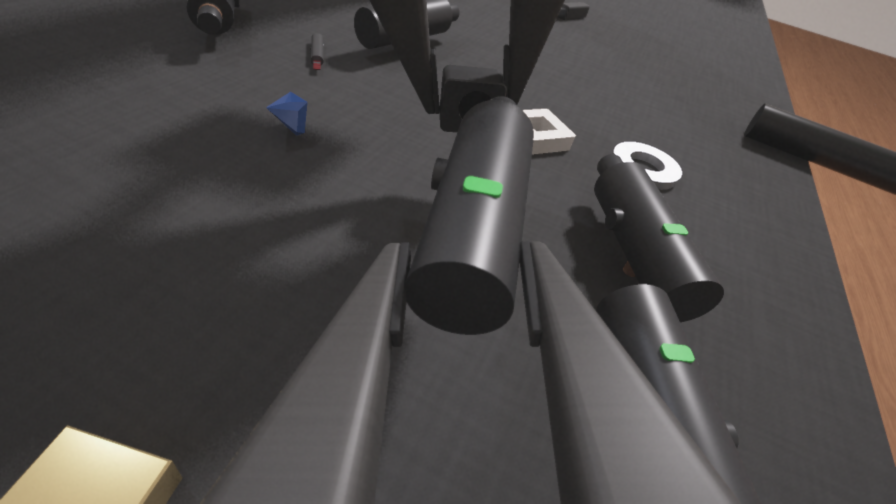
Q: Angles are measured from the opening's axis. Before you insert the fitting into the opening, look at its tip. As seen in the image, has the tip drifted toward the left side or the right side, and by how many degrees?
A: The right side, 13 degrees
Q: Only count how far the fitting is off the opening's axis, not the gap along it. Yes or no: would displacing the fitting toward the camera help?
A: No
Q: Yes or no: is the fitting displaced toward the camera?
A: Yes
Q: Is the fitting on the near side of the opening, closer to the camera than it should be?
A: Yes
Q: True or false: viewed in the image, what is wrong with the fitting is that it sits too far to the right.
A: True
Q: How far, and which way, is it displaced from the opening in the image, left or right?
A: 8.9 mm right
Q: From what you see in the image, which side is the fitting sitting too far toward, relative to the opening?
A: The right
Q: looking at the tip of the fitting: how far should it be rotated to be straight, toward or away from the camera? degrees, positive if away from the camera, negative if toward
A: +2°
